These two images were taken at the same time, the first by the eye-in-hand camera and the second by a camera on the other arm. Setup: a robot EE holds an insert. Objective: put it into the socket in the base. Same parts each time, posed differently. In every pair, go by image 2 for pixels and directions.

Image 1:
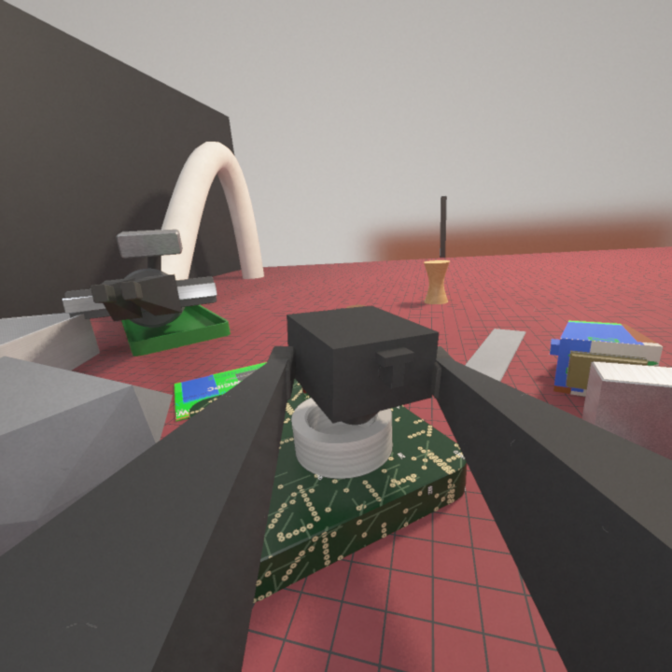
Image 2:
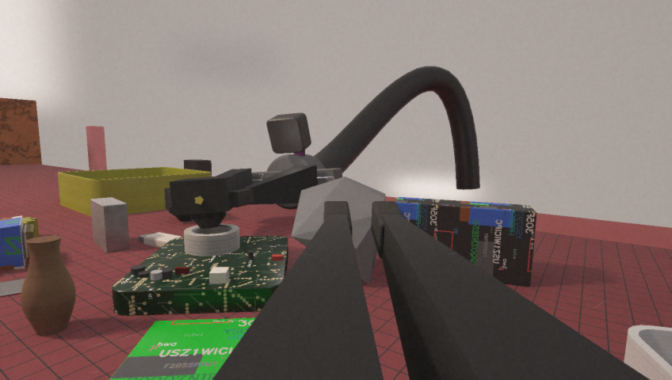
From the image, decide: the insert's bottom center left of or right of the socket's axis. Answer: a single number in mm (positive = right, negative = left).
-1.8

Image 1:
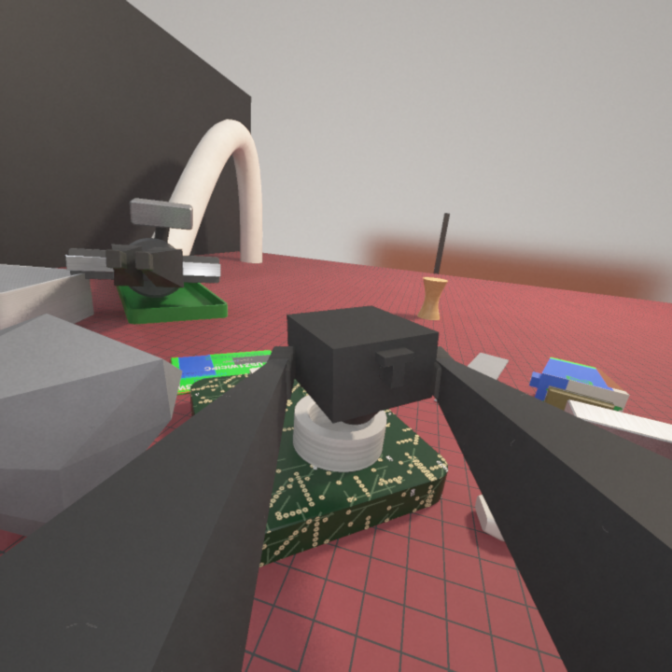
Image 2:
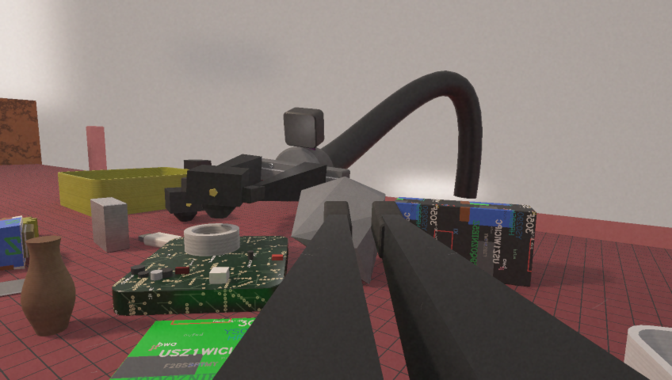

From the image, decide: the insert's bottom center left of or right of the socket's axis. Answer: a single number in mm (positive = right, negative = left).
5.0

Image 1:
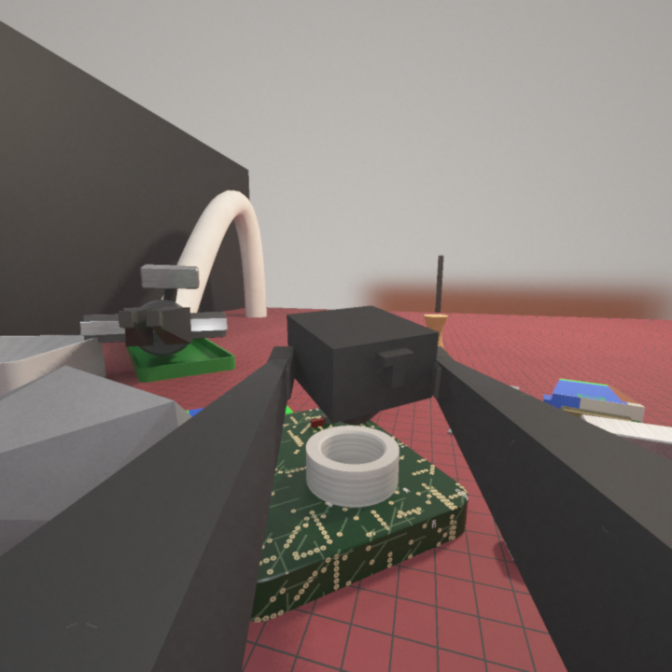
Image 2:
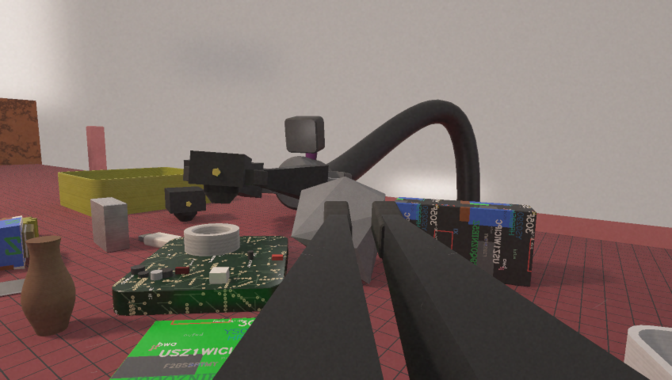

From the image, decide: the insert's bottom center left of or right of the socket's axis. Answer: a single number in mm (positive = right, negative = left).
6.7

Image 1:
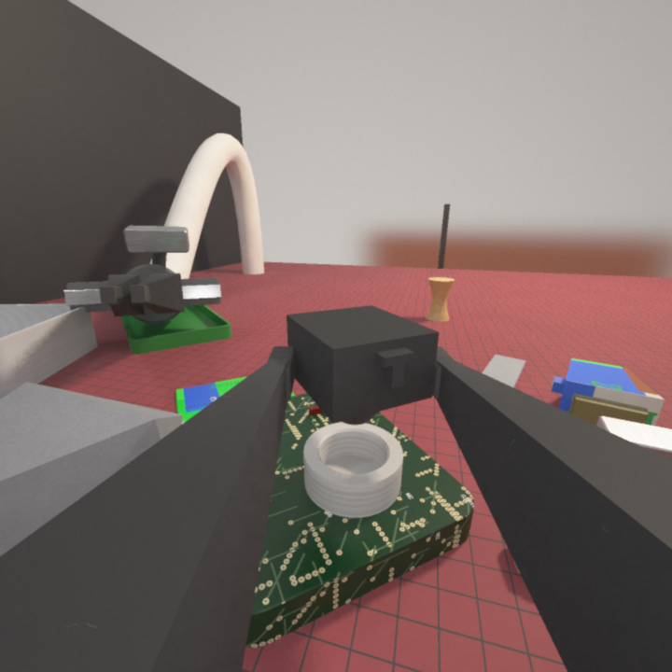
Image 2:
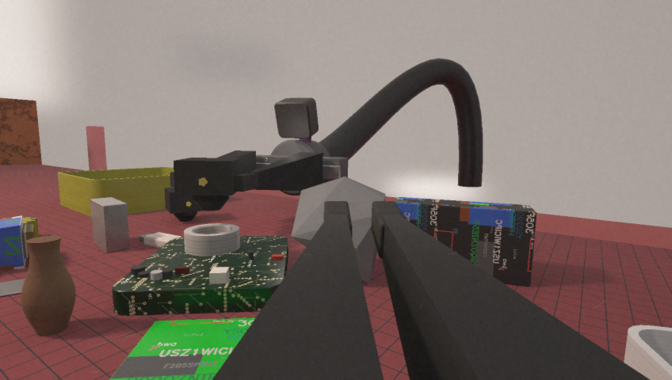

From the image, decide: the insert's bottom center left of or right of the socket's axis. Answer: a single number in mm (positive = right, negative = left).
-0.1
